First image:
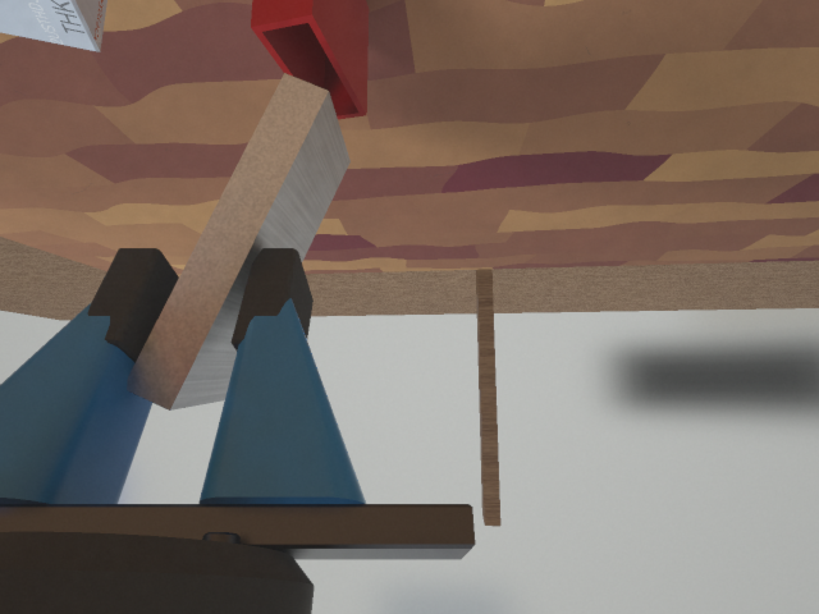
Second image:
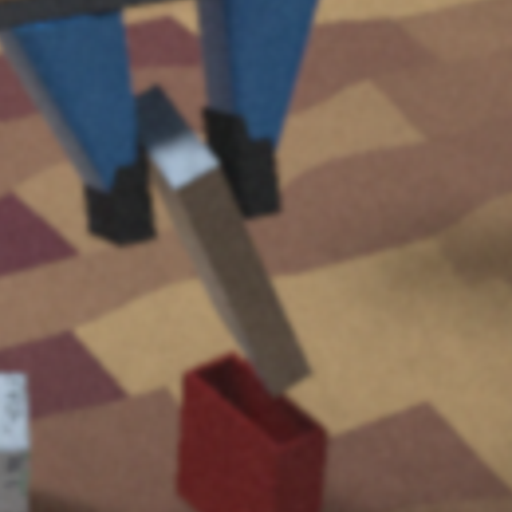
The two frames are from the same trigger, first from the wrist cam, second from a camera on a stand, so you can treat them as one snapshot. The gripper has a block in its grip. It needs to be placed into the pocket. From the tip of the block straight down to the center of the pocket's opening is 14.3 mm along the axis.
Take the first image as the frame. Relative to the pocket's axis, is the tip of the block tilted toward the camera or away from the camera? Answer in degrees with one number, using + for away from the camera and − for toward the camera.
-8
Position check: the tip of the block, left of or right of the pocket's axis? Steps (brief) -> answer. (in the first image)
Tip at (322, 123), pocket at (316, 77)
Gap along the axis ≈ 14.3 mm
Pushed straight in, it lands at (324, 72)
Its miss has a component of 7.5 px right
Scale that way ≈ 4.02 px/mm
Offset = 7.5 / 4.02 = 1.9 mm
Answer: Right
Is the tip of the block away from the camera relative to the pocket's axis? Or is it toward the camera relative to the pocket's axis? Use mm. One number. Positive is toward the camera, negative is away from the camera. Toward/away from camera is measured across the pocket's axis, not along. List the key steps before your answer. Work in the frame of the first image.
The first image: tip at (322, 123), pocket at (316, 77)
The second image: tip at (264, 343), pocket at (255, 400)
Let g be the gap along the axis, d the offset away from the first image's camera, and s the offset to the right in the first image
s ≈ 1.9 mm
In the first image it looks 9.9 mm out along the axis: 0.8 g + 0.6 d - 0.01 s = 9.9
In the second image it looks 13.0 mm out along the axis: 0.79 g - 0.6 d + 0.15 s = 13.0
Solving: g = 14.2 mm, d = -2.4 mm
Answer: 2.4
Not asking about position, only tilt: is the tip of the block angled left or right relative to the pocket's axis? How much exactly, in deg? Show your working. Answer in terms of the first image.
Tip at (322, 123)
50 mm back along its center line: (232, 305)
If it were straight, that would be at (314, 322)
The difference has a component of 85.7 px left
At about 4.5 px/mm, that's 85.7 / 4.5 = 19.0 mm
Its back end leans asin(19.0 / 50) = 22° that way, so its tip points right
Answer: Right, 22°
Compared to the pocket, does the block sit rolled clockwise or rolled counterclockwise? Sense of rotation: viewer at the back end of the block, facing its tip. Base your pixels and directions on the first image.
Clockwise
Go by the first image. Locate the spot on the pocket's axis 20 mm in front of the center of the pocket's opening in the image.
(313, 148)
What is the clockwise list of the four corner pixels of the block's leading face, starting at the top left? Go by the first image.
(284, 72), (329, 90), (350, 161), (317, 147)
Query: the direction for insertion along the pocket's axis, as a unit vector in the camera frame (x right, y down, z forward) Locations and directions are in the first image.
[0.00, -0.98, 0.18]
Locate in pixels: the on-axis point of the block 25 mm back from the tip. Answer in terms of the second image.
(232, 275)
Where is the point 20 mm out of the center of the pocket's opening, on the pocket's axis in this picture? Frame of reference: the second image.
(260, 331)
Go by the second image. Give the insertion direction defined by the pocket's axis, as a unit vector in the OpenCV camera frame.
[-0.13, 0.88, 0.46]
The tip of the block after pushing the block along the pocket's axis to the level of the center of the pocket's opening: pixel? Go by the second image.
(261, 392)
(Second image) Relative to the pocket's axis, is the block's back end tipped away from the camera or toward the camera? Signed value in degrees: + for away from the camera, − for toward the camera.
-13
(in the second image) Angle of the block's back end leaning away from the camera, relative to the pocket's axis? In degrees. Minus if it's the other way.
-13
